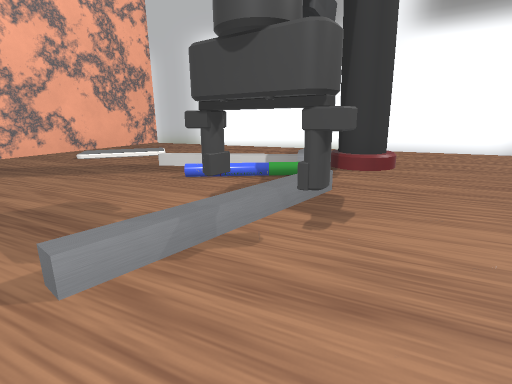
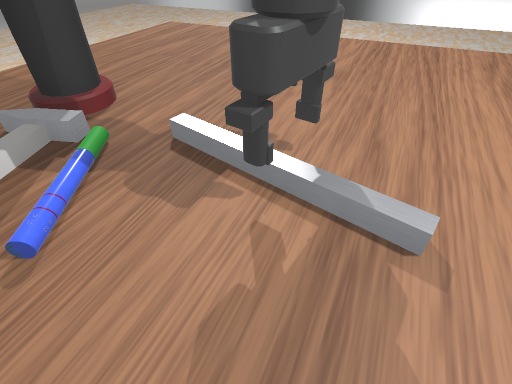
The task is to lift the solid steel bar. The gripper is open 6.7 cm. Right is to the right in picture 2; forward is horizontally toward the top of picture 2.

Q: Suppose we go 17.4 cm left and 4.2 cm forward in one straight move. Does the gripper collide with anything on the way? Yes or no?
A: No
